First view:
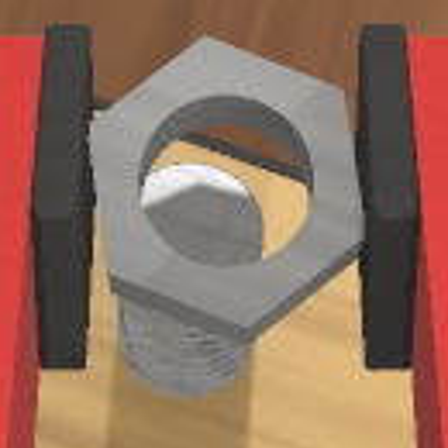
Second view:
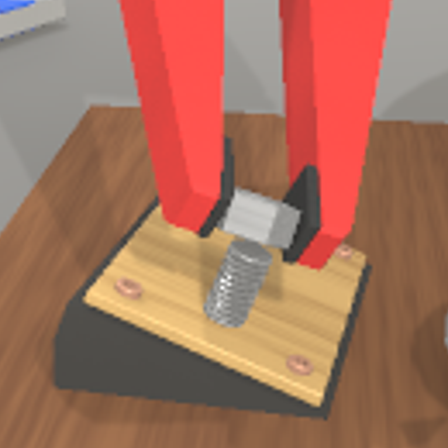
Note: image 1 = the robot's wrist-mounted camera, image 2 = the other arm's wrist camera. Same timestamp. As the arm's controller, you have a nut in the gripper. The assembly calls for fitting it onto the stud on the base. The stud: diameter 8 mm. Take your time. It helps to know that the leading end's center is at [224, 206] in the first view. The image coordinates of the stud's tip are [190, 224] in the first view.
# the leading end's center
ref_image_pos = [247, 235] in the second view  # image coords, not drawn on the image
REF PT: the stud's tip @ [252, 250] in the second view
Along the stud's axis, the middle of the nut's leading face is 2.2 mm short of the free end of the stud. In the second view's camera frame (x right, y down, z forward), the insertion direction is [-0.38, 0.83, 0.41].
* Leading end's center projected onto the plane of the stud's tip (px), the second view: [242, 247]
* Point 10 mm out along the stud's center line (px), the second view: [274, 199]
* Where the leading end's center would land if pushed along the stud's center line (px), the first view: [223, 226]
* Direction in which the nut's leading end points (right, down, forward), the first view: [-0.01, 0.23, 0.97]
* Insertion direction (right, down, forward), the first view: [-0.03, 0.52, 0.86]
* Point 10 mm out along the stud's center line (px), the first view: [193, 127]
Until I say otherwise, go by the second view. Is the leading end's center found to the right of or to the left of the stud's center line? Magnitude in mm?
Left, 1.7 mm
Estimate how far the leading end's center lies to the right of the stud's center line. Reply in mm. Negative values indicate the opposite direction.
-1.7
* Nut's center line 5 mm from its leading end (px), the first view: [225, 187]
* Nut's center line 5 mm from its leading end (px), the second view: [256, 207]
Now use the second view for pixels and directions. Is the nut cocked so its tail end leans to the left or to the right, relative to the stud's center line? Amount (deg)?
Left, 5 deg
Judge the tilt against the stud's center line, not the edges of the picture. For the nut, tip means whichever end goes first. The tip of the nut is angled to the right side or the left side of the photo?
It is angled to the right side.
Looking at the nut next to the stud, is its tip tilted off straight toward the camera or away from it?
Its tip is tilted off toward the camera.
